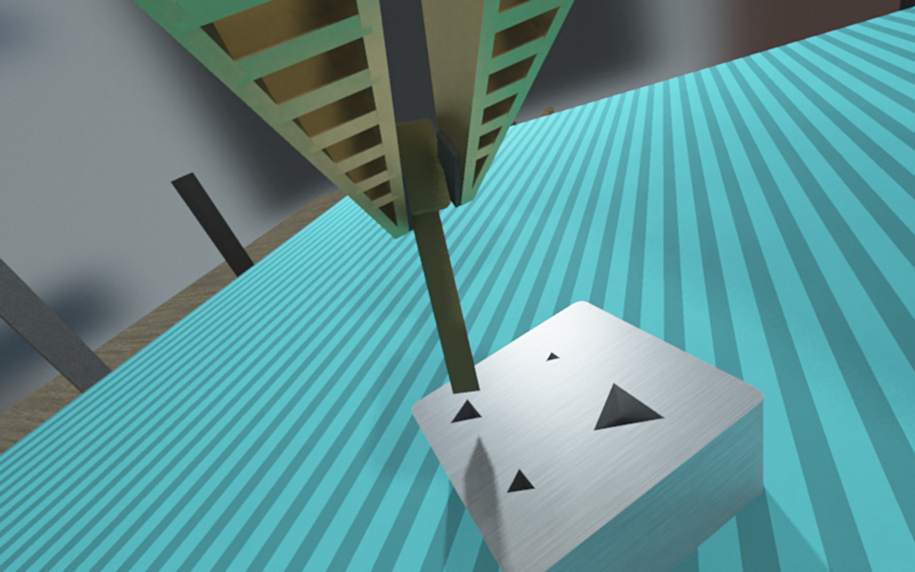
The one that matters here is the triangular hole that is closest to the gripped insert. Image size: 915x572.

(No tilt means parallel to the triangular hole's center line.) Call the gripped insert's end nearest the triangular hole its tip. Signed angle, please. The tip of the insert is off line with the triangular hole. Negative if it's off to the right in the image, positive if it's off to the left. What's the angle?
11°
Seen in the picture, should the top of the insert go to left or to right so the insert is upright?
left
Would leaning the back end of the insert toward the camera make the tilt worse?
No
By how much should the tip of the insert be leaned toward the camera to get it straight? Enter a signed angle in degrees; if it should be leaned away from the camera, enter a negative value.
-17°
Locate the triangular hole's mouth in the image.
(466, 412)
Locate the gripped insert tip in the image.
(468, 389)
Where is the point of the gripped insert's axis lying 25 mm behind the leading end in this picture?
(451, 317)
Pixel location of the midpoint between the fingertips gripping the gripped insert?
(427, 208)
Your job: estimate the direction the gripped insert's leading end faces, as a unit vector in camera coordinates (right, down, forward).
[0.22, 0.96, 0.16]
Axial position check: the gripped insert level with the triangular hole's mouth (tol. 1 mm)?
no
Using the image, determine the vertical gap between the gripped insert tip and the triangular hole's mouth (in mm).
9.9
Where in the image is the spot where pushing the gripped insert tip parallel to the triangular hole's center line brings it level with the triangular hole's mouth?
(477, 409)
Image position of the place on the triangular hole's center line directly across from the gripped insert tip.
(456, 392)
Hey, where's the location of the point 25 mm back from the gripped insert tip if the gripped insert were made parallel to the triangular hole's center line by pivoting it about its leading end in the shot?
(441, 331)
